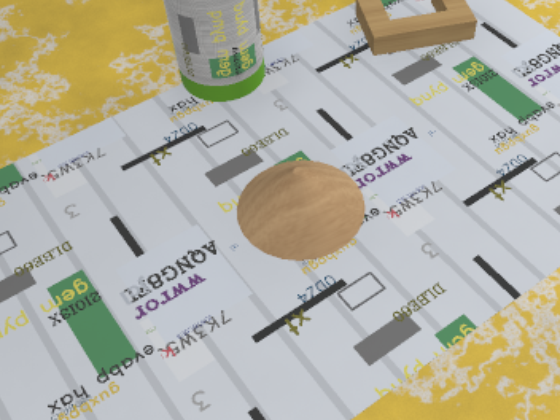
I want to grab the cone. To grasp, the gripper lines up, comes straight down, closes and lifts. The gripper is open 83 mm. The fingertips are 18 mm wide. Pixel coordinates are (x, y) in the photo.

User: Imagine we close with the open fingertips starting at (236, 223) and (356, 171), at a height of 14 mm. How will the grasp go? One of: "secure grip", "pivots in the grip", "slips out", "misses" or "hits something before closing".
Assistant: slips out
